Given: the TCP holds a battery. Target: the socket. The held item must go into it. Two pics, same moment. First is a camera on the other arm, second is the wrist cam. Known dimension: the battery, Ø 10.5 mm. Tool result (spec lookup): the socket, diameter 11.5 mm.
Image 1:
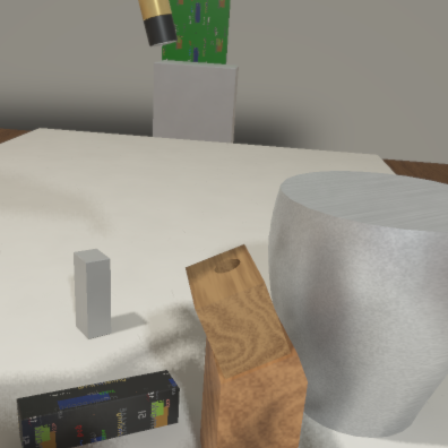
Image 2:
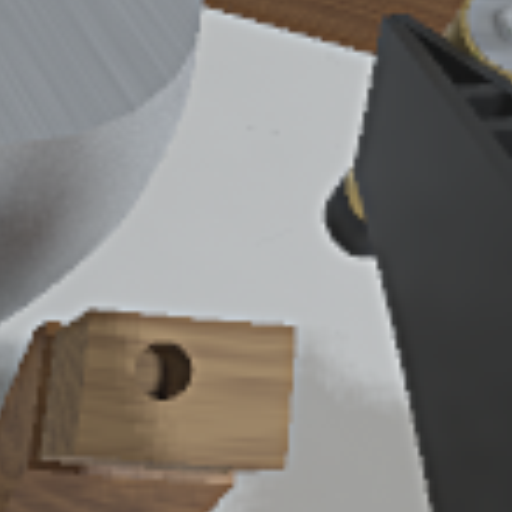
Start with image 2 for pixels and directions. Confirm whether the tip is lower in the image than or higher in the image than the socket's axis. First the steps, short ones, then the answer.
Tip at [363, 219], socket at [163, 370]
Gap along the axis ≈ 90.1 mm
Pushed straight in, it lands at [159, 329]
Its miss has a component of 39.8 px up in the image
Scale that way ≈ 5.07 px/mm
Offset = 39.8 / 5.07 = 7.9 mm
Answer: higher
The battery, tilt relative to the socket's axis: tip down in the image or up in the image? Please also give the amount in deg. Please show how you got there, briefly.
Tip at [363, 219]
30 mm back along its center line: [458, 102]
If it were straight, that would be at [488, 143]
The difference has a component of 51.2 px up in the image
At about 9.88 px/mm, that's 51.2 / 9.88 = 5.2 mm
Its rear end leans asin(5.2 / 30) = 10° that way, so its tip points down in the image
Answer: down, 10°
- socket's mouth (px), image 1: [227, 265]
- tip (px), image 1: [163, 43]
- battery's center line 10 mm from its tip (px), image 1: [156, 14]
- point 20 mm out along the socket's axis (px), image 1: [210, 224]
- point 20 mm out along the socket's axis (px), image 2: [196, 358]
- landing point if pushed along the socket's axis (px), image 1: [244, 257]
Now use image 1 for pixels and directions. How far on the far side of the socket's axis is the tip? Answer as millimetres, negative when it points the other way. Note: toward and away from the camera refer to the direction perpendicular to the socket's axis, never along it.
1.9
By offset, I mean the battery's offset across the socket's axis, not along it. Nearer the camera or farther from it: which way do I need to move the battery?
Nearer the camera.
